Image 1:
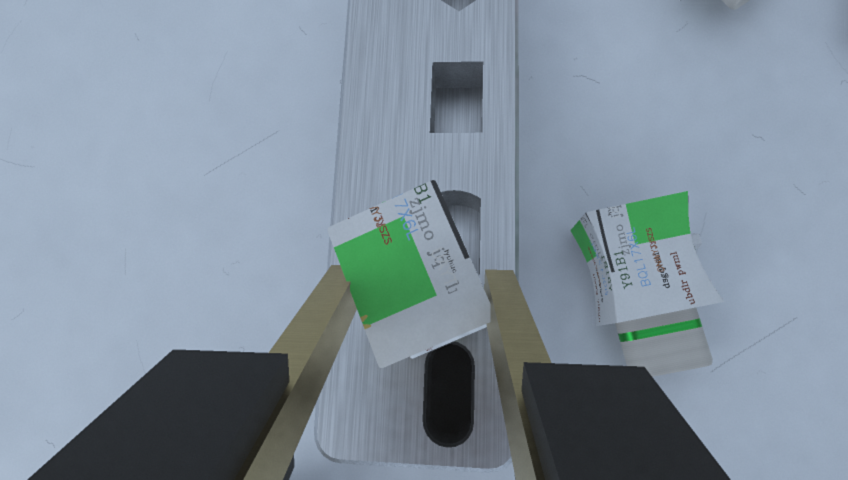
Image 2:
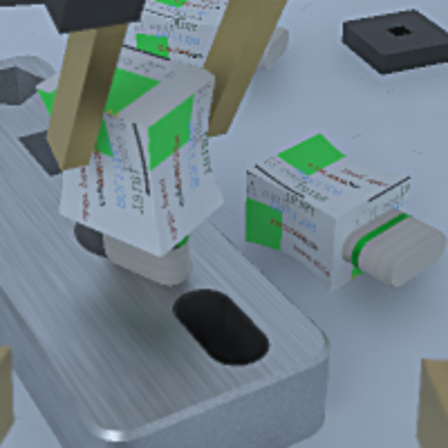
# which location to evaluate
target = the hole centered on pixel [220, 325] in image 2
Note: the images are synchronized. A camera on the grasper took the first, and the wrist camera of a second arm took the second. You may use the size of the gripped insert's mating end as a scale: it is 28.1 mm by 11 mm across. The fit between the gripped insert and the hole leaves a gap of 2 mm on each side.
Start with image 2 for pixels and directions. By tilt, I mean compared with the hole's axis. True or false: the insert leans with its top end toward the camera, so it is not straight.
True

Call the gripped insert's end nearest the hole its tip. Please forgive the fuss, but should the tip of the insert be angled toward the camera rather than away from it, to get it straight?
Yes

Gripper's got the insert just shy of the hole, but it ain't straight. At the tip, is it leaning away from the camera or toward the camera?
Away

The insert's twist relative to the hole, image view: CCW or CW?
CCW

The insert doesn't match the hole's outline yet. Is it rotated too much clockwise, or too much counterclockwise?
It's rotated too much counterclockwise.

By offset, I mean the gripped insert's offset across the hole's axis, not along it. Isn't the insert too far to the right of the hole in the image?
No

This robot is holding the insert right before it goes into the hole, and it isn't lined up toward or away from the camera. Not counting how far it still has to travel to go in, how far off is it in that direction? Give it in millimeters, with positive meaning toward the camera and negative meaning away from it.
-28.2 mm

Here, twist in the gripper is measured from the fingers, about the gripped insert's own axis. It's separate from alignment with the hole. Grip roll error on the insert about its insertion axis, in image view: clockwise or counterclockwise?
counterclockwise

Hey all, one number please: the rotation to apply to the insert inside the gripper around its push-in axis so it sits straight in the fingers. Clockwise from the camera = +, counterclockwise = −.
25°

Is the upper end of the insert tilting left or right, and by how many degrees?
Left, 2 degrees

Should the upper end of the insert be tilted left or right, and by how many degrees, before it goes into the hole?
Right, 2 degrees

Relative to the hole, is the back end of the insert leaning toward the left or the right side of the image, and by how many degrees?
Toward the left side, 2 degrees
